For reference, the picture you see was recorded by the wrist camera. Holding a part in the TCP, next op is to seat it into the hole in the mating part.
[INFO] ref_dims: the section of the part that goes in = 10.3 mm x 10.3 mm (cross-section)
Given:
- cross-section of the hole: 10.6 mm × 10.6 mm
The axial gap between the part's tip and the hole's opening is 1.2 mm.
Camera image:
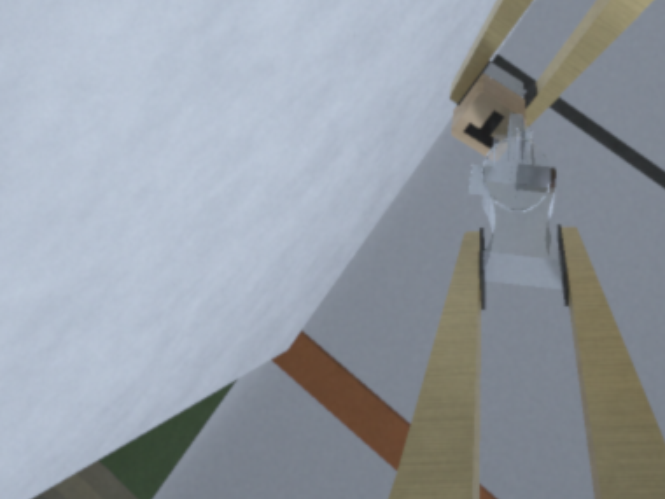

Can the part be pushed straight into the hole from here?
Not yet. Turn the part 28° clockwise, as seen from its tail end. Shift the part 7.1 mm left. Then slide it straight in.
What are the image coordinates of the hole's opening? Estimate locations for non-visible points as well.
(488, 127)
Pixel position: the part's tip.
(514, 129)
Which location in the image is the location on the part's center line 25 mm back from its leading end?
(517, 174)
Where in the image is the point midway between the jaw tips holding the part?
(521, 242)
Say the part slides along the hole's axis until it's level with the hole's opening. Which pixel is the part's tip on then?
(514, 128)
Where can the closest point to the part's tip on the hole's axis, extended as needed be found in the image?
(488, 129)
